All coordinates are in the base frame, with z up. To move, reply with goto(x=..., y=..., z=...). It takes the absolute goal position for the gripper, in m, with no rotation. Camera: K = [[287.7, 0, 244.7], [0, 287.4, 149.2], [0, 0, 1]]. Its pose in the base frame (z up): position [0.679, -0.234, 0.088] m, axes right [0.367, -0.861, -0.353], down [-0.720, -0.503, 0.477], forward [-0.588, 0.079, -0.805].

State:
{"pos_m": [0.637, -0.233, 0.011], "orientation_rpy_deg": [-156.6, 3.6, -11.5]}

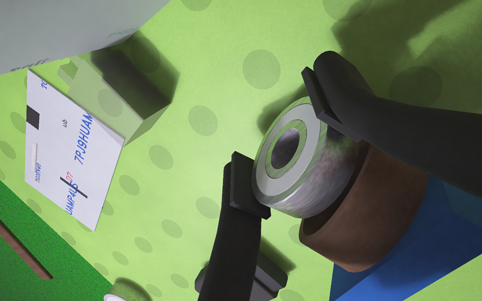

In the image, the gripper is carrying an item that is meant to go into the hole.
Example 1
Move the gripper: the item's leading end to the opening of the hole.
goto(x=0.637, y=-0.240, z=0.014)
